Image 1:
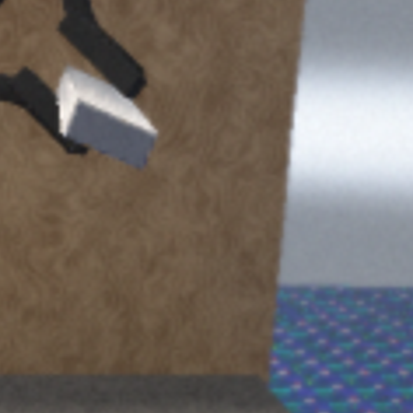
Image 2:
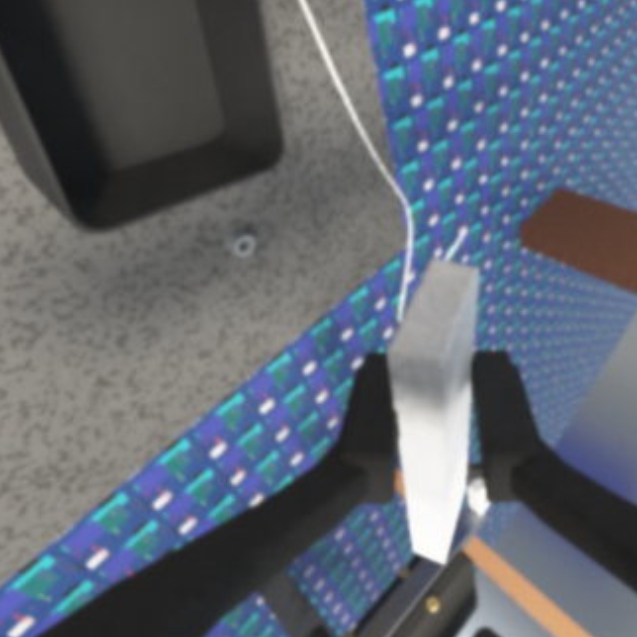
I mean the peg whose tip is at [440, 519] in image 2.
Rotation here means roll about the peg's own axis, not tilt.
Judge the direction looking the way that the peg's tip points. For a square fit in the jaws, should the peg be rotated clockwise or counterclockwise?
counterclockwise

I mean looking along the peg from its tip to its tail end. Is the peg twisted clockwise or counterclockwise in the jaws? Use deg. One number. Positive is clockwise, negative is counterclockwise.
-19.8

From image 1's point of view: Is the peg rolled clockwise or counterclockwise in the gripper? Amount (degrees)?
counterclockwise, 19.8°

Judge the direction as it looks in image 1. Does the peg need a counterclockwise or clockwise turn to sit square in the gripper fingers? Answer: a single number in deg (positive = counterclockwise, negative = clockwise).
-19.8
